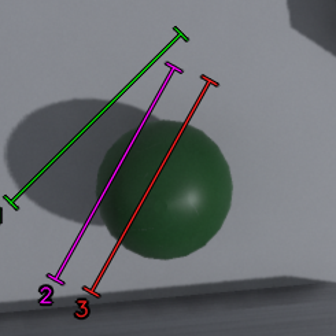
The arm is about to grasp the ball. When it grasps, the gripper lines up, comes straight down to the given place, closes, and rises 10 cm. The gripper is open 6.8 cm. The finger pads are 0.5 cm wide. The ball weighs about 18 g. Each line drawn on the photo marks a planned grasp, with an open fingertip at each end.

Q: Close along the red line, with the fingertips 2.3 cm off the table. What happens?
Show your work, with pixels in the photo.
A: Open fingertips: [91, 292] and [209, 80]
Way in: clear.
The fingers overlap it by 1.6 cm from their tips.
Width at the pads: 3.6 cm
Once gripped, the pads press on it about 10° from head-on.
Weight: about 18 g
Center of mass: [164, 188], 0.4 cm horizontally from the middle of where it's gripped
The pads can hold that.
Answer: It's held firmly, and lifts cleanly.
